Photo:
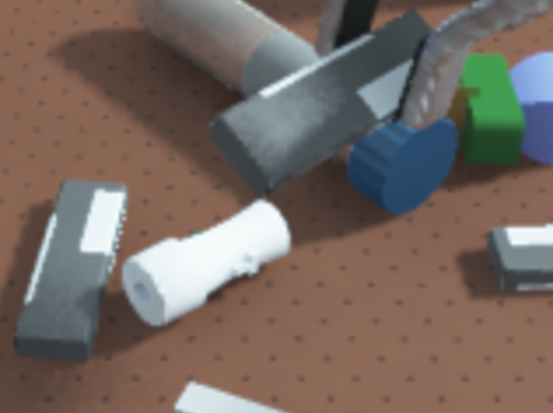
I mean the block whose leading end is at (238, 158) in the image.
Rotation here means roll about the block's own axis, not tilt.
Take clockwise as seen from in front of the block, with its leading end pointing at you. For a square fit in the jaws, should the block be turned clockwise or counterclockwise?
counterclockwise
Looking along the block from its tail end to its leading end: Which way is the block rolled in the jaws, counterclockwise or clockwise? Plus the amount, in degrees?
18 degrees counterclockwise
